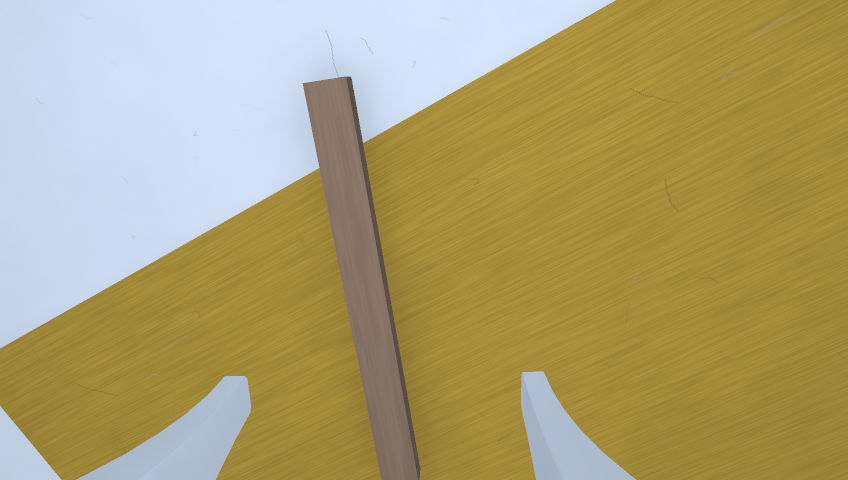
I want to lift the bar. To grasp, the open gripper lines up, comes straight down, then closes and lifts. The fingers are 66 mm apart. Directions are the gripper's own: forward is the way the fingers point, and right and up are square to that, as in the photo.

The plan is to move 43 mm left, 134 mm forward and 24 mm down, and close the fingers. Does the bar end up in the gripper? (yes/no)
no

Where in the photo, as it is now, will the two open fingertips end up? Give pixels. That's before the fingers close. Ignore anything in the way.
(263, 291) and (396, 288)

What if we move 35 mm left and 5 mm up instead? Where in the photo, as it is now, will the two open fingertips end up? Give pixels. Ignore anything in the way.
(104, 375) and (372, 371)

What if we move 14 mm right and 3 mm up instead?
(303, 382) and (579, 378)

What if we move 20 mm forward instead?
(273, 354) and (511, 350)

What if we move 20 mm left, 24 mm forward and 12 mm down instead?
(214, 385) and (438, 382)
